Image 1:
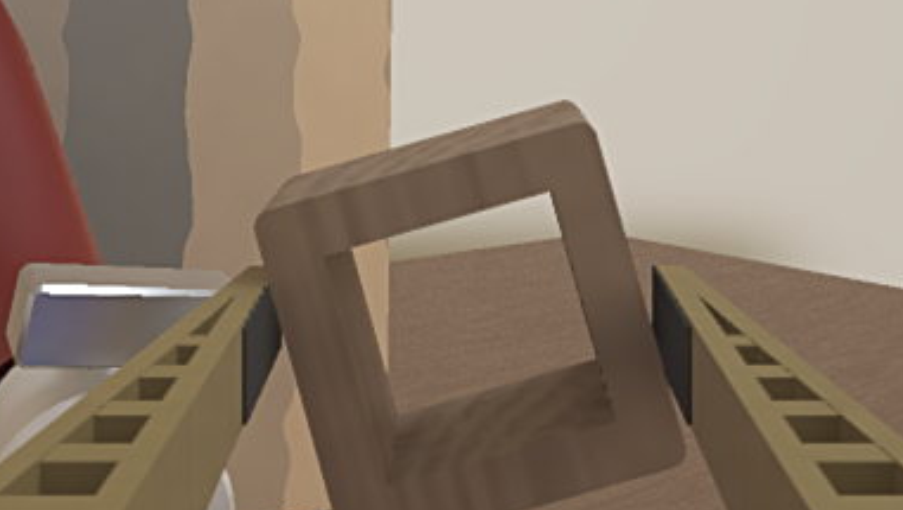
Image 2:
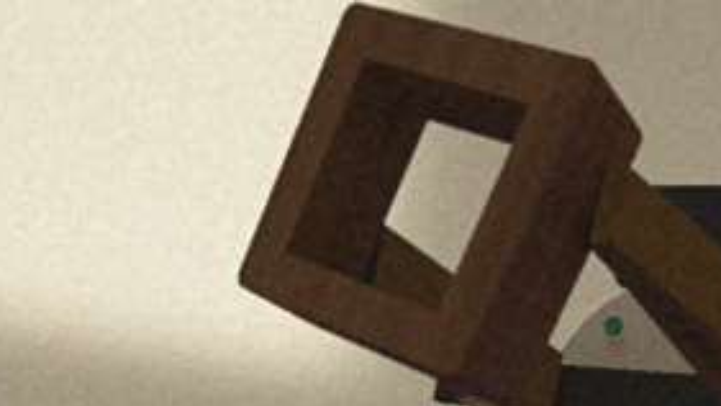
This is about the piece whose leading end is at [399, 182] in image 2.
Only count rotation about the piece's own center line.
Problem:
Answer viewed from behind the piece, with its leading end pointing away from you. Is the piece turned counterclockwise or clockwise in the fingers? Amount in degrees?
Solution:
counterclockwise, 15.8°
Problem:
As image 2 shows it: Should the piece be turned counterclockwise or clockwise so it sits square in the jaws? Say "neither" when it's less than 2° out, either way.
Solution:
counterclockwise
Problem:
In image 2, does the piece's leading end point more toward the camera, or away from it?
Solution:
toward
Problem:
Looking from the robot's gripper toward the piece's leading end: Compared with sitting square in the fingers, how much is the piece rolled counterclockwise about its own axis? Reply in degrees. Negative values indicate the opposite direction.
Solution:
15.8
